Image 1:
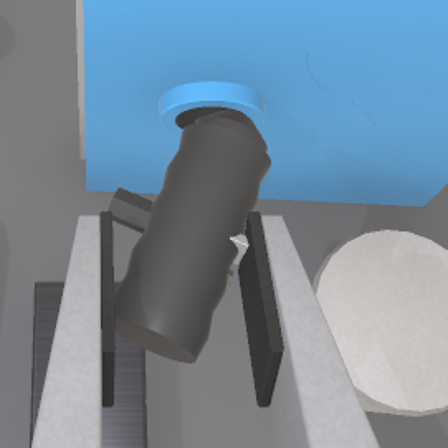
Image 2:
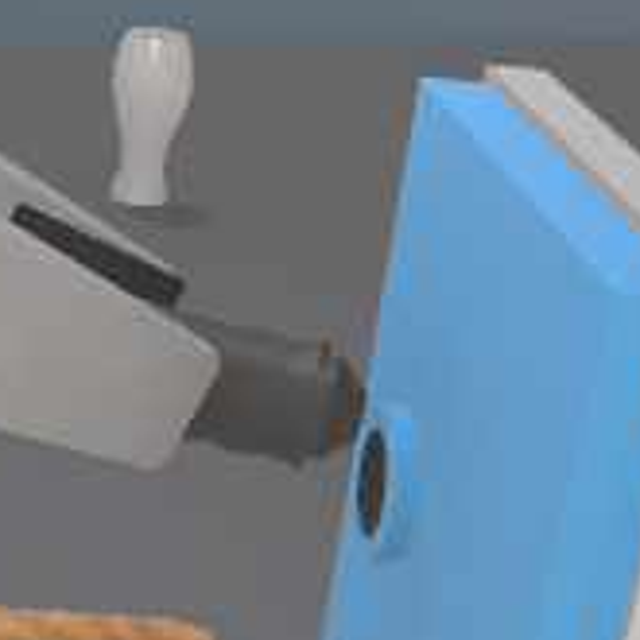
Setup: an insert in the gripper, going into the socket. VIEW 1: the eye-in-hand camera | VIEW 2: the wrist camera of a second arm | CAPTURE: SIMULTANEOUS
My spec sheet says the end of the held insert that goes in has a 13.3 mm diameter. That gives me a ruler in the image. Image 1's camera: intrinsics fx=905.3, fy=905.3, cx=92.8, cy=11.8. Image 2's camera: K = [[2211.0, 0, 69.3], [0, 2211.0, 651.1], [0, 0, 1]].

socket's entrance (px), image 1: [211, 121]
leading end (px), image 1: [237, 119]
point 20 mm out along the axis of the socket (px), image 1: [213, 226]
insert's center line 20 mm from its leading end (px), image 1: [197, 220]
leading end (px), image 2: [361, 416]
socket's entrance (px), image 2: [371, 483]
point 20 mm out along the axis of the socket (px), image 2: [214, 473]
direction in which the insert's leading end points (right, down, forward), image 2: [0.95, 0.24, -0.19]
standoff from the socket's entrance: 4 mm
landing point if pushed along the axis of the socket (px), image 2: [390, 418]
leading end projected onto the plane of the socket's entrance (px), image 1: [237, 100]
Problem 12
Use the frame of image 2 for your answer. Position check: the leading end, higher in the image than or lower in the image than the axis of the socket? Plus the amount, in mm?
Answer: 8 mm higher
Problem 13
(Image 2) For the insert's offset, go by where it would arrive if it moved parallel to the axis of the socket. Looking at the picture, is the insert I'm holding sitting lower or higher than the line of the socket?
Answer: higher
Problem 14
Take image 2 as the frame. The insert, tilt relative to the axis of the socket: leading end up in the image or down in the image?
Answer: down
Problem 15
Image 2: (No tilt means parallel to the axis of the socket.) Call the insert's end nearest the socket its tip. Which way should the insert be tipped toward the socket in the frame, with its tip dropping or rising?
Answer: rising
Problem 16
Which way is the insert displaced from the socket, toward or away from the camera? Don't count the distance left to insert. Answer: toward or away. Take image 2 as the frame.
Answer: toward
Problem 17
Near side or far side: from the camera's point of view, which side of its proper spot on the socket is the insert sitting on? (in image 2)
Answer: Near side
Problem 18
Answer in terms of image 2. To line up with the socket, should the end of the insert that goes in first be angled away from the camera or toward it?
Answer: away
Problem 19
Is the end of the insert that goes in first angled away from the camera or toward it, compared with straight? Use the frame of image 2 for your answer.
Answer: toward
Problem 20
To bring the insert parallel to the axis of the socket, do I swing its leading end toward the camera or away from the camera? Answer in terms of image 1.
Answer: toward
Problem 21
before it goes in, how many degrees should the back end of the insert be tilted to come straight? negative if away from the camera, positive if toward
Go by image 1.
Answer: -5°
